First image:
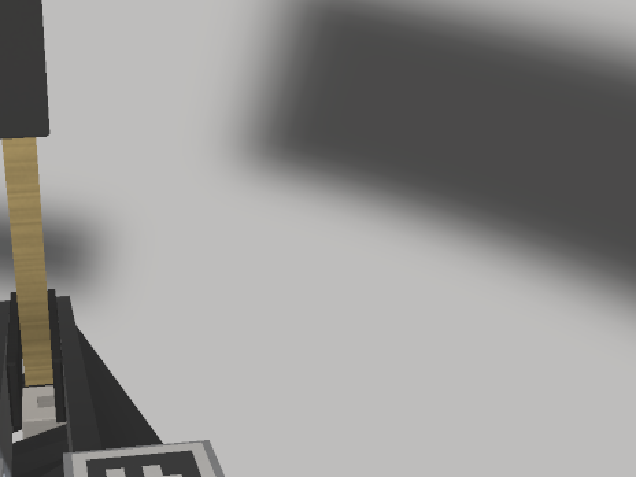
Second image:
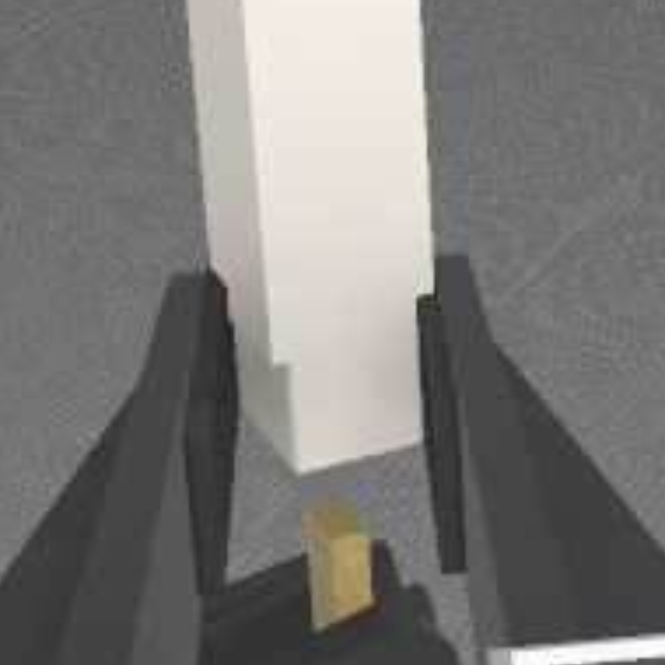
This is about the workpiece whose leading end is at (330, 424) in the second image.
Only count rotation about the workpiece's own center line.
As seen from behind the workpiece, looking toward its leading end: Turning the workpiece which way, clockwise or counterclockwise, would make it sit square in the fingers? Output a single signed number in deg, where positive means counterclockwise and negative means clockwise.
-21

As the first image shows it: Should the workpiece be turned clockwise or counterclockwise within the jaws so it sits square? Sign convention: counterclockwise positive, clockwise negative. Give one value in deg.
21

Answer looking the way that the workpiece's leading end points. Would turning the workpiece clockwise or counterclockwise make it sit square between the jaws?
Clockwise

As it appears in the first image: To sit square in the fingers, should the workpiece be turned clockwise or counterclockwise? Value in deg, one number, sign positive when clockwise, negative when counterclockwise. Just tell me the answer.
-21
